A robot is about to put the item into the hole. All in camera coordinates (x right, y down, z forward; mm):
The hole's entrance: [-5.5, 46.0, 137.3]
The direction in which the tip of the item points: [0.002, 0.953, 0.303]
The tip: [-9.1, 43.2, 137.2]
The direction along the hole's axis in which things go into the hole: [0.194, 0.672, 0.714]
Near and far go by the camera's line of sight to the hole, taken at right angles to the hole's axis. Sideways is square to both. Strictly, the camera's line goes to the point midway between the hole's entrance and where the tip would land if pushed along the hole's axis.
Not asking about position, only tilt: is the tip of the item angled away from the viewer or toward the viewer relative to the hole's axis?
toward
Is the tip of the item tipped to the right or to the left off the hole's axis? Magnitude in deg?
22° left
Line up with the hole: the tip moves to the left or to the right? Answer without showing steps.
right
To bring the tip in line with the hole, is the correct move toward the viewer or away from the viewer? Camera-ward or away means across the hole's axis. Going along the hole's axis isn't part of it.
toward
